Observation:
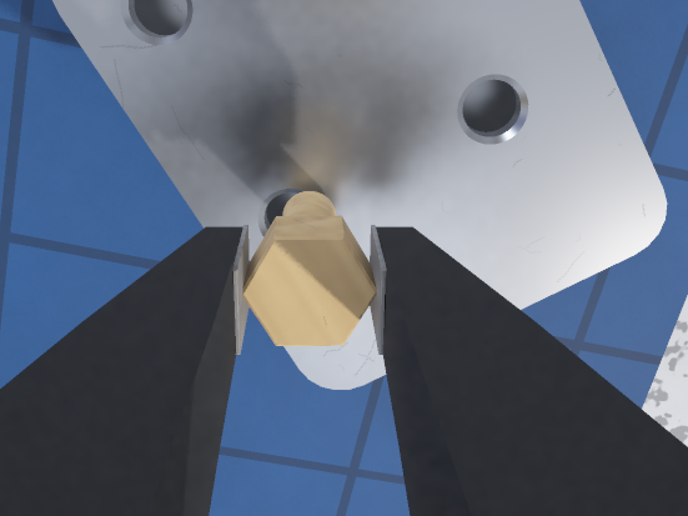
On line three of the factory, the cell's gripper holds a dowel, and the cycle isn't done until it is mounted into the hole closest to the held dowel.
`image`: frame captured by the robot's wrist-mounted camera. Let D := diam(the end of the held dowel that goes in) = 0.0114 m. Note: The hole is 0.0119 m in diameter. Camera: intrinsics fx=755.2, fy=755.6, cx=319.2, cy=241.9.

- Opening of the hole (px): (290, 220)
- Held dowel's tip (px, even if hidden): (309, 214)
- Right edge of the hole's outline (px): (317, 225)
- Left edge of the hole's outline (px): (263, 215)
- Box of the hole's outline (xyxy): [263, 194, 317, 245]
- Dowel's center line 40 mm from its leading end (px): (309, 288)
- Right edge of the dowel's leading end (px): (329, 218)
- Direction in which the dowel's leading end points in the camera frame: [-0.01, -0.34, 0.94]
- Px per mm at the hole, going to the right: 4.6
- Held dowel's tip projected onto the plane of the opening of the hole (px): (309, 211)
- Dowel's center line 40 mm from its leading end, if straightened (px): (297, 294)

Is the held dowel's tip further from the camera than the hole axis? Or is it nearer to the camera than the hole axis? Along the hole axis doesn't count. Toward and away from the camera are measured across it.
Nearer

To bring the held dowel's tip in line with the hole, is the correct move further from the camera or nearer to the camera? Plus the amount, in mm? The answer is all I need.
Further, 2.7 mm

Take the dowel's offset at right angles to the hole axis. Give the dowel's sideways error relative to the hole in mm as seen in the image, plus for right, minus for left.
+3.8 mm

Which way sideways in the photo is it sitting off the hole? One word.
right

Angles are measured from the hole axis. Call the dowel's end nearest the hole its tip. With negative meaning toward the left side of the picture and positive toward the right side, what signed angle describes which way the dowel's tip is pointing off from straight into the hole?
-2°

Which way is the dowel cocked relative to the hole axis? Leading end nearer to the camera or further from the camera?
Further

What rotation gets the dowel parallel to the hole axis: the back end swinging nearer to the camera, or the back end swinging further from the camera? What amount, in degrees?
Further, 2°

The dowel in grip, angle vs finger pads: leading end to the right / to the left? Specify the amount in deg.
0°
